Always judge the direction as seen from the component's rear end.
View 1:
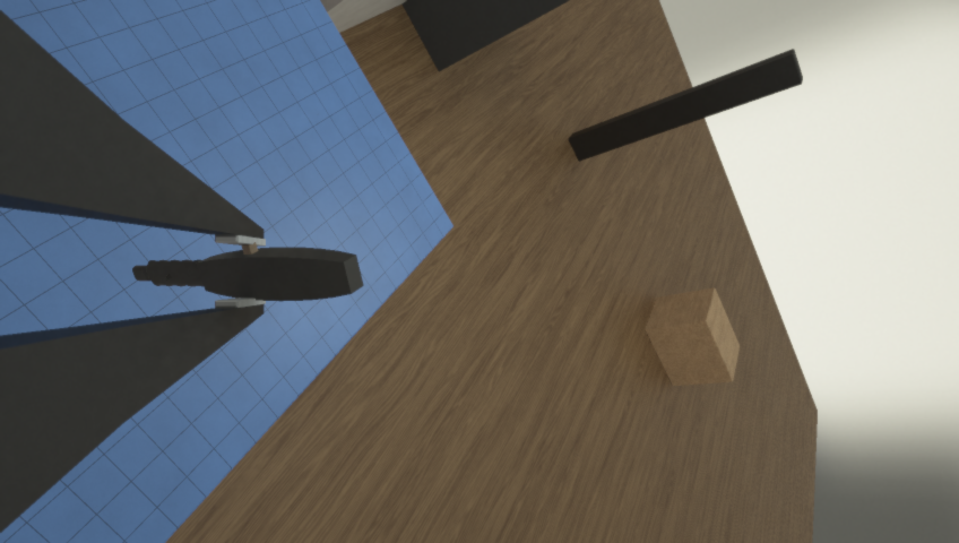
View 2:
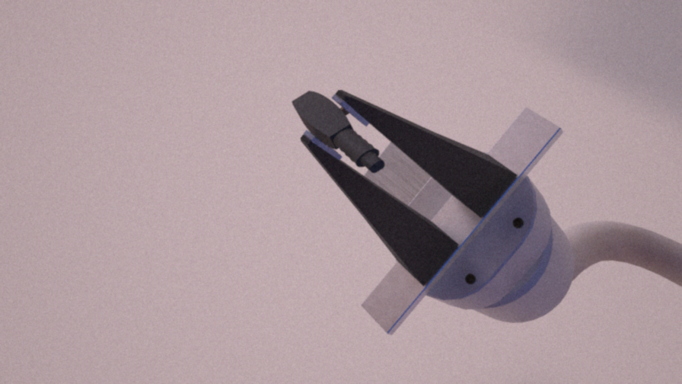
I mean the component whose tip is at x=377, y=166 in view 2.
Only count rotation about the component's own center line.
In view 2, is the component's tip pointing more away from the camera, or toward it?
toward

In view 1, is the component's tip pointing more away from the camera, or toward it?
away

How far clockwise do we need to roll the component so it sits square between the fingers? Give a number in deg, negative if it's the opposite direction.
21
